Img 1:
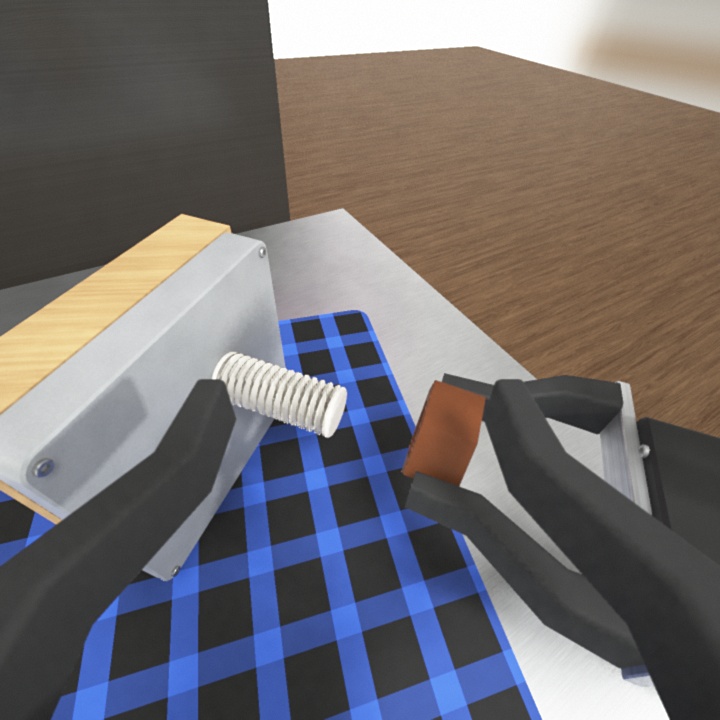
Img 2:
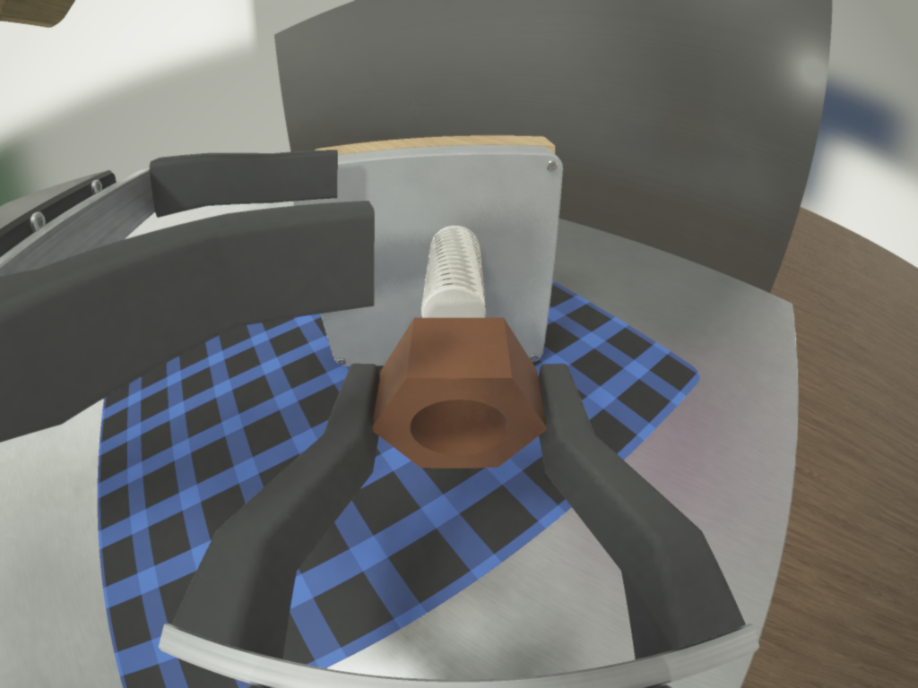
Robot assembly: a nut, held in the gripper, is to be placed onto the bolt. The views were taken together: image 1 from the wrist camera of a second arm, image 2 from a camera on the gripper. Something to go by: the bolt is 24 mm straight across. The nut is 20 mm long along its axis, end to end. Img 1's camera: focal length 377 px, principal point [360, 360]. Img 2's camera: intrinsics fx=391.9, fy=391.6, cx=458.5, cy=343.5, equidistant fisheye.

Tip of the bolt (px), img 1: [337, 412]
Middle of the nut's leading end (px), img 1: [417, 427]
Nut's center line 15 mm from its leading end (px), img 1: [452, 440]
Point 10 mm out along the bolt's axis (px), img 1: [358, 420]
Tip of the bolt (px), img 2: [453, 315]
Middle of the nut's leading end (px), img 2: [458, 370]
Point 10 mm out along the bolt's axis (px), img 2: [453, 332]
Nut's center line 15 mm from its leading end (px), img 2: [459, 413]
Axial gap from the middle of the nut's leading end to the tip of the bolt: 35 mm
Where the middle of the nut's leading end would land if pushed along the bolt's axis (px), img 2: [458, 301]
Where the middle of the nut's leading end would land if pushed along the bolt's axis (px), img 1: [339, 401]

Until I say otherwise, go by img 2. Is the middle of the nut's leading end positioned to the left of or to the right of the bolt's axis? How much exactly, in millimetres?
Right, 2 mm

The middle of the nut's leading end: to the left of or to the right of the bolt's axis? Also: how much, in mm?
Right, 2 mm

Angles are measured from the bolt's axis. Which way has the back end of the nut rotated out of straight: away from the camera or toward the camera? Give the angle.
Away from the camera, 3°

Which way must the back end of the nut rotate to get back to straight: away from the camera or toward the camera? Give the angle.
Toward the camera, 3°

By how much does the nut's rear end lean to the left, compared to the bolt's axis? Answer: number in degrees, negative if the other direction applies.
0

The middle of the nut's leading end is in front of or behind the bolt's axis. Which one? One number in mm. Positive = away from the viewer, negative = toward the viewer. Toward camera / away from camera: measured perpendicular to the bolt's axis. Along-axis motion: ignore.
-6

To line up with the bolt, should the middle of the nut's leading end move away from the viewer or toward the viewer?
Away
